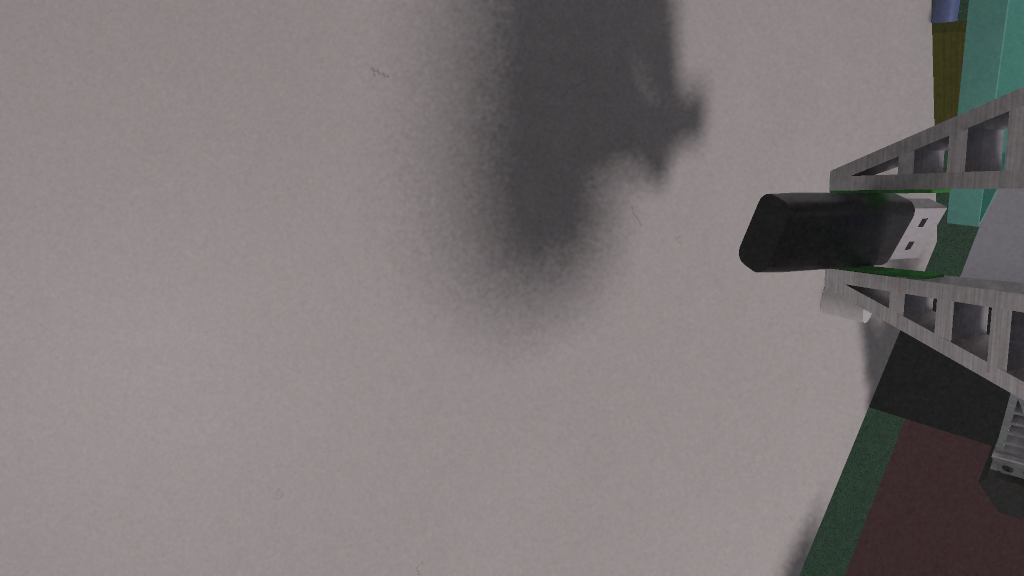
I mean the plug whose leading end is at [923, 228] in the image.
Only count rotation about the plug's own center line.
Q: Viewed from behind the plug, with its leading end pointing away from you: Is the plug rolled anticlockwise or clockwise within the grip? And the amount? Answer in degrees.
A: 25 degrees clockwise
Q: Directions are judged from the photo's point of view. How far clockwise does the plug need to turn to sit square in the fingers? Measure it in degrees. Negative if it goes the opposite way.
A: -25
